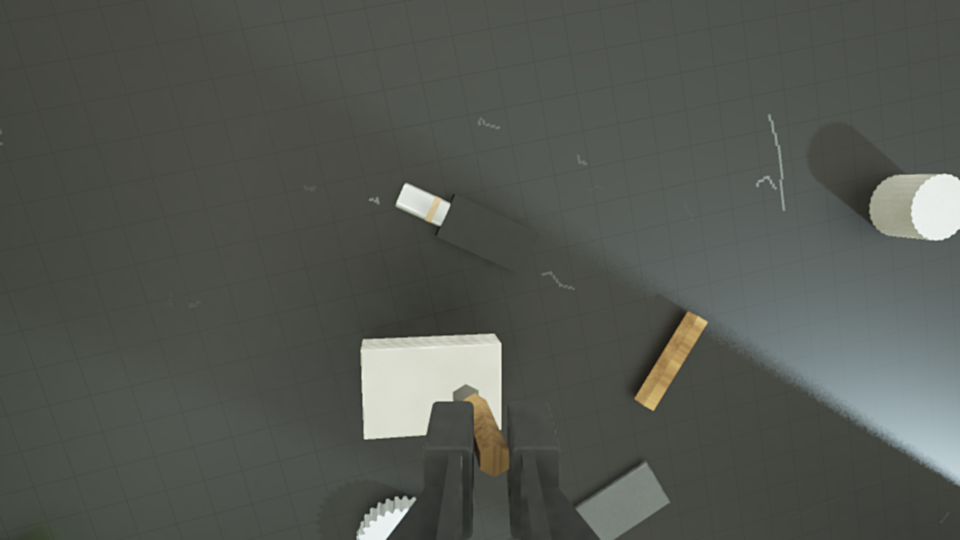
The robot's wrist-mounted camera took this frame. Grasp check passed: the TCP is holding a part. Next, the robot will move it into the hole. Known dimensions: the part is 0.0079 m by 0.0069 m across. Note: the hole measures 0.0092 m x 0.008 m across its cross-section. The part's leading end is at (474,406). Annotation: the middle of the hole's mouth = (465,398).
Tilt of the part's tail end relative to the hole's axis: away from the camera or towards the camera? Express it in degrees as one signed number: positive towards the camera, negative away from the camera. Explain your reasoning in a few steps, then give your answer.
Tip at (474,406)
30 mm back along its center line: (492,453)
If it were straight, that would be at (491,453)
The difference has a component of 0.4 px away from the camera
At about 3.9 px/mm, that's 0.4 / 3.9 = 0.1 mm
Its tail end leans asin(0.1 / 30) = 0° that way
=> 0

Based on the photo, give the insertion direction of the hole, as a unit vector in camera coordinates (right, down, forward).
[-0.15, -0.15, 0.98]

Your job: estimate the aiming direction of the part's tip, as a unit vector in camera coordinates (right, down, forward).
[-0.16, -0.15, 0.98]

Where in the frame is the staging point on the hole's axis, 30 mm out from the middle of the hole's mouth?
(480,441)

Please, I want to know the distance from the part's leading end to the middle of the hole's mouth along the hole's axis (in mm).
7.6

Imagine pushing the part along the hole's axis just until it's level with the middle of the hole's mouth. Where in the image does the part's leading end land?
(471,397)
